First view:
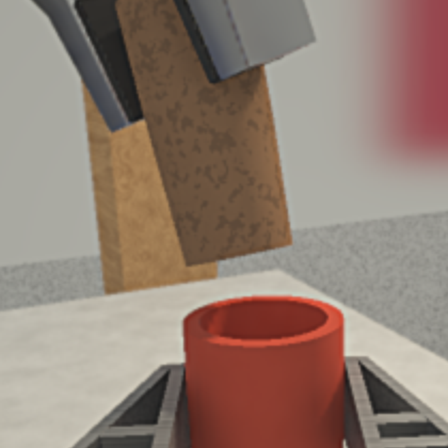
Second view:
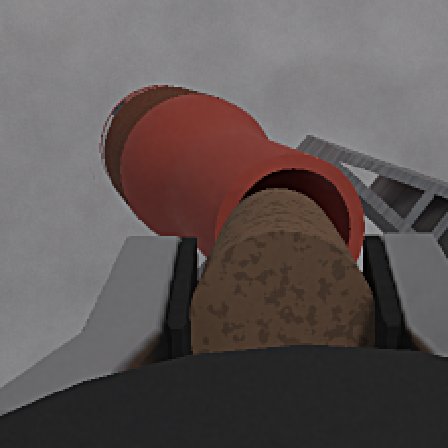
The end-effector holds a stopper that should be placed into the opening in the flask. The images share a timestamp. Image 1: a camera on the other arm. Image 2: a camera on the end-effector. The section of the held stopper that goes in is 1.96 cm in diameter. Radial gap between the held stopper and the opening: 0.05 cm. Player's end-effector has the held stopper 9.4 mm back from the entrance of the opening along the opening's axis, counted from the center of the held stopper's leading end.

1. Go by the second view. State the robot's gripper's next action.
Tilt the stopper's rear end 15° right, pivoting on its tip. Shift the stopper 5 mm right. Then guide it straight in.
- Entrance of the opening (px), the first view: [263, 318]
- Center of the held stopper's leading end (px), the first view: [239, 255]
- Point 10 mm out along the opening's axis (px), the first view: [261, 256]
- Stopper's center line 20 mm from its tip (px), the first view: [212, 130]
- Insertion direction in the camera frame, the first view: [0.01, 0.96, 0.29]
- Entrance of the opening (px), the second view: [291, 231]
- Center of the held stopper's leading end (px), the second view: [277, 245]
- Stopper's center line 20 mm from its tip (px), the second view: [279, 278]
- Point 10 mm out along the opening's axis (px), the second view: [310, 244]
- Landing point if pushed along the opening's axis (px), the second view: [261, 233]
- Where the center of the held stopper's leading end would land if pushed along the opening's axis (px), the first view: [242, 311]

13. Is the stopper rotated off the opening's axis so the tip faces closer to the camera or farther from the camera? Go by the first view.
Closer
